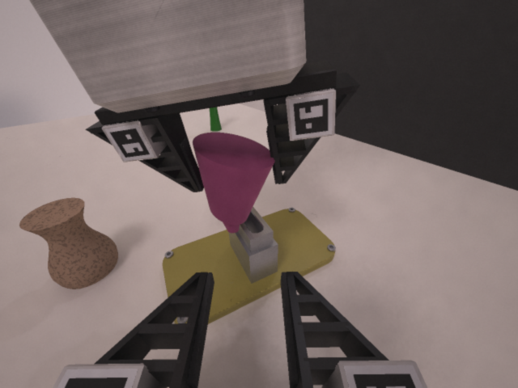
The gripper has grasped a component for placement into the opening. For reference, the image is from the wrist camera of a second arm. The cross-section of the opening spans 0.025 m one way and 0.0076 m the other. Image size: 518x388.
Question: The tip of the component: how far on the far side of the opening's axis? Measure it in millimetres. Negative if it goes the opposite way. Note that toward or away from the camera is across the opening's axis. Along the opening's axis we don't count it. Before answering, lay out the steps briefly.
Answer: Tip at [227, 221], opening at [249, 218]
Gap along the axis ≈ 0.8 mm
Pushed straight in, it lands at [227, 222]
Its miss has a component of 0.6 px towards the camera
Scale that way ≈ 1.12 px/mm
Offset = 0.6 / 1.12 = 0.5 mm
Final answer: -0.5
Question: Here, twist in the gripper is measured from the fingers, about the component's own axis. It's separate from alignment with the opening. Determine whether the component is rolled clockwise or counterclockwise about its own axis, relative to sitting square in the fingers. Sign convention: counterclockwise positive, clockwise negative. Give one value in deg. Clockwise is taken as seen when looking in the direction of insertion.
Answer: 34
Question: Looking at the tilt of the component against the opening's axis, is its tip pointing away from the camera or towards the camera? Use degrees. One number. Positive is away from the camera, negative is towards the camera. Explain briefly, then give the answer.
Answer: If it were straight, the component would be seen about 50° from end-on
It's seen about 54° from end-on
Its upper end leans 54 - 50 = 4° away from the camera, so its tip points towards the camera
Final answer: -4
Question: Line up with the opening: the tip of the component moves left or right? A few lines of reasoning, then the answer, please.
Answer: Tip at [227, 221], opening at [249, 218]
Gap along the axis ≈ 0.8 mm
Pushed straight in, it lands at [227, 222]
Its miss has a component of 22.1 px left
Scale that way ≈ 1.72 px/mm
Offset = 22.1 / 1.72 = 12.8 mm
Final answer: right
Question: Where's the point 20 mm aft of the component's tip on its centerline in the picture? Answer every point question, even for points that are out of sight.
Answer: [229, 190]
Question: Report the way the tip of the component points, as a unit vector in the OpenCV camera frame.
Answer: [-0.12, 0.88, 0.46]
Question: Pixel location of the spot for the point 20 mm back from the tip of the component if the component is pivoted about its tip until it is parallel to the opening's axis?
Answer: [223, 192]
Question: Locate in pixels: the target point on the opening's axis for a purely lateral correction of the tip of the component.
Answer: [249, 217]
